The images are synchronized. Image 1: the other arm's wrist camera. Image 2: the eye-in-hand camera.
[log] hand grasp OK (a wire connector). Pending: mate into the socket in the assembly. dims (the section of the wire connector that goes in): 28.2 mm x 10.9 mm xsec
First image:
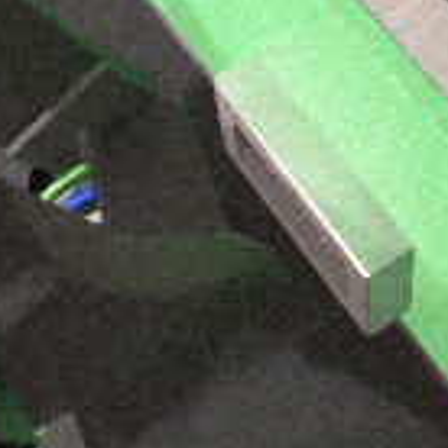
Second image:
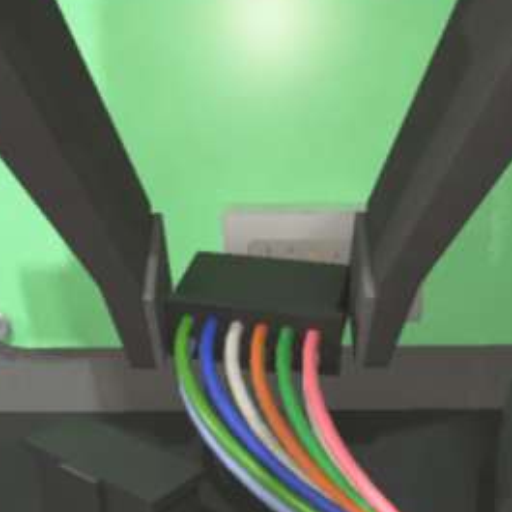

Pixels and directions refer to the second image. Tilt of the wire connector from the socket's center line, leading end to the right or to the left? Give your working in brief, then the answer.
Leading end at (272, 283)
10 mm back along its center line: (259, 315)
If it were straight, that would be at (274, 302)
The difference has a component of 16.4 px to the left
At about 5.91 px/mm, that's 16.4 / 5.91 = 2.8 mm
Its tail end leans asin(2.8 / 10) = 16° that way, so its leading end points to the right
So: Right

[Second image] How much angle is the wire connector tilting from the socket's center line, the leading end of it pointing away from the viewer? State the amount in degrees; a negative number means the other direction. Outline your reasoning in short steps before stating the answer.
Leading end at (272, 283)
10 mm back along its center line: (259, 315)
If it were straight, that would be at (274, 302)
The difference has a component of 11.0 px away from the viewer
At about 5.68 px/mm, that's 11.0 / 5.68 = 1.9 mm
Its tail end leans asin(1.9 / 10) = 11° that way, so its leading end points toward the viewer
So: -11

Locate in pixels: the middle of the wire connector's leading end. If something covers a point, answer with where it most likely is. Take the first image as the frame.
(219, 180)

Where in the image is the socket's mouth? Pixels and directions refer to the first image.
(289, 207)

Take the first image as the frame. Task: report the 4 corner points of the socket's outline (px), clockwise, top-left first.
(232, 118), (345, 265), (347, 299), (238, 155)

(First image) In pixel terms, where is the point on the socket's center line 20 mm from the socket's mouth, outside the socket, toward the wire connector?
(169, 283)

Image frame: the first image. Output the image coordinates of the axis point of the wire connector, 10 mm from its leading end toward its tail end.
(158, 210)

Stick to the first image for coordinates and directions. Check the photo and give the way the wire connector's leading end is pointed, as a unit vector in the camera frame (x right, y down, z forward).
[0.90, -0.43, -0.02]

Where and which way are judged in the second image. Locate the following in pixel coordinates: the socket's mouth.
(325, 269)

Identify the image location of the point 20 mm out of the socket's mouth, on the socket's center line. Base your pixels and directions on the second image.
(335, 306)

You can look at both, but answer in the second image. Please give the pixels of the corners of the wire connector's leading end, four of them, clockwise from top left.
(195, 249), (352, 263), (349, 317), (200, 301)

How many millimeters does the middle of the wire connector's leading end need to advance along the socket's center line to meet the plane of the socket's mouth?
5.6 mm

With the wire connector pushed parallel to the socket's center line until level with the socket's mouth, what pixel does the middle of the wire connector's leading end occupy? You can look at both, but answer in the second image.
(272, 274)

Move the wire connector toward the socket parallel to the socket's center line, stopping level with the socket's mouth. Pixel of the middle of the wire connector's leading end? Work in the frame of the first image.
(252, 161)
